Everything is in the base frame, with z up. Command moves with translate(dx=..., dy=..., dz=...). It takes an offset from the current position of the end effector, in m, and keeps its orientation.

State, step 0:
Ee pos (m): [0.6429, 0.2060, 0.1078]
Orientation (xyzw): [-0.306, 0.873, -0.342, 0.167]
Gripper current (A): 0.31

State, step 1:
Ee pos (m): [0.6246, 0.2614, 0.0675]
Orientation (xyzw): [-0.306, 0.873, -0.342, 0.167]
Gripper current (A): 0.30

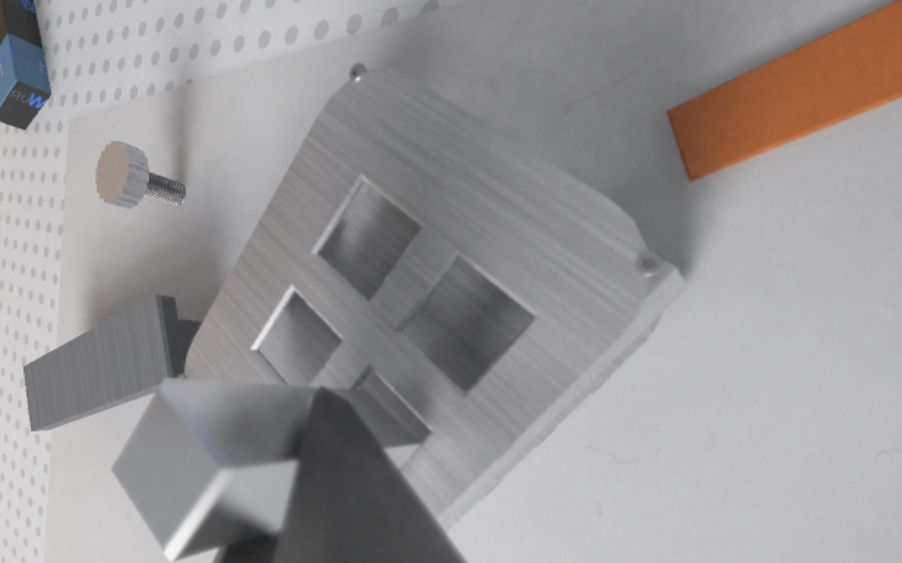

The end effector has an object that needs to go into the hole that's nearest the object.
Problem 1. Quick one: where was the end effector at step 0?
[0.6429, 0.2060, 0.1078]
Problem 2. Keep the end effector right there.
translate(dx=0.0000, dy=0.0000, dz=0.0000)
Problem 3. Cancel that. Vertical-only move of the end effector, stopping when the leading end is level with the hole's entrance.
translate(dx=0.0000, dy=0.0000, dz=-0.0020)
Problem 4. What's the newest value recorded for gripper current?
0.30 A
